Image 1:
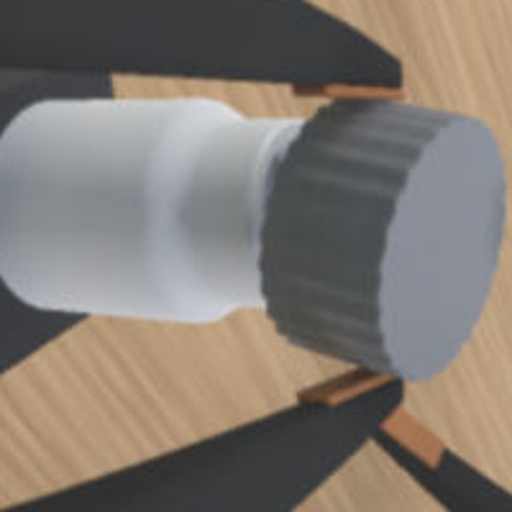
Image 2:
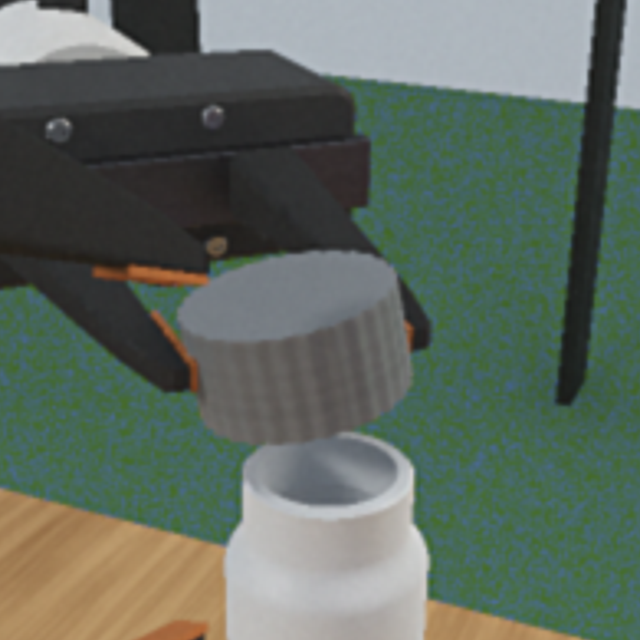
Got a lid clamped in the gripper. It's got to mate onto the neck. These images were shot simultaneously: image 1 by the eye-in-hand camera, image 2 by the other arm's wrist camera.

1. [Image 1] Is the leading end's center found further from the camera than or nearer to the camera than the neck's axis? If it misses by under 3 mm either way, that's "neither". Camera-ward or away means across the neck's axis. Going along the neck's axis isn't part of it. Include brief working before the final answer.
Image 1: leading end at (334, 222), neck at (299, 214)
Image 2: leading end at (306, 390), neck at (328, 469)
Let g be the gap along the axis, d the offset away from image 1's camera, and s the offset downward in image 1
s ≈ 1.0 mm
In image 1 it looks 4.7 mm out along the axis: 0.87 g + 0.49 d = 4.7
In image 2 it looks 12.6 mm out along the axis: 0.87 g - 0.47 d - 0.16 s = 12.6
Solving: g = 10.1 mm, d = -8.4 mm
Answer: Nearer
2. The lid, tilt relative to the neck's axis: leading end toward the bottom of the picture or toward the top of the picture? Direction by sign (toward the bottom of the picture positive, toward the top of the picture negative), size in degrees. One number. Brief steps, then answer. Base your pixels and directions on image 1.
Leading end at (334, 222)
10 mm back along its center line: (399, 238)
If it were straight, that would be at (402, 225)
The difference has a component of 13.7 px toward the bottom of the picture
At about 7.69 px/mm, that's 13.7 / 7.69 = 1.8 mm
Its back end leans asin(1.8 / 10) = 10° that way, so its leading end points toward the top of the picture
Answer: -10
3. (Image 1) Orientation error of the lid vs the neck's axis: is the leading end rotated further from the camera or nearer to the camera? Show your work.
If it were straight, the lid would be seen about 62° from end-on
It's seen about 60° from end-on
Its back end leans 62 - 60 = 2° nearer to the camera, so its leading end points further from the camera
Answer: Further
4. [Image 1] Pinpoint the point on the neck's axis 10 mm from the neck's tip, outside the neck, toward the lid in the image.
(362, 216)
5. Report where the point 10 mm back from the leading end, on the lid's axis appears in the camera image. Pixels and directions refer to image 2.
(295, 334)
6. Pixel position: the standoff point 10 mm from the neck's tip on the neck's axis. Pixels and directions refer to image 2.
(329, 413)
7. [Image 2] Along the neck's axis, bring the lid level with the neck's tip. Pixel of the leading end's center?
(306, 445)
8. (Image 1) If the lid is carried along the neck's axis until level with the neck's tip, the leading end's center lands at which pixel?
(269, 220)
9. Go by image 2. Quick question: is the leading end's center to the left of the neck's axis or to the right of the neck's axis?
Left
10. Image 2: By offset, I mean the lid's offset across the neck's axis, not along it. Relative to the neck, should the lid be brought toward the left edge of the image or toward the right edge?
It should be brought toward the right edge.
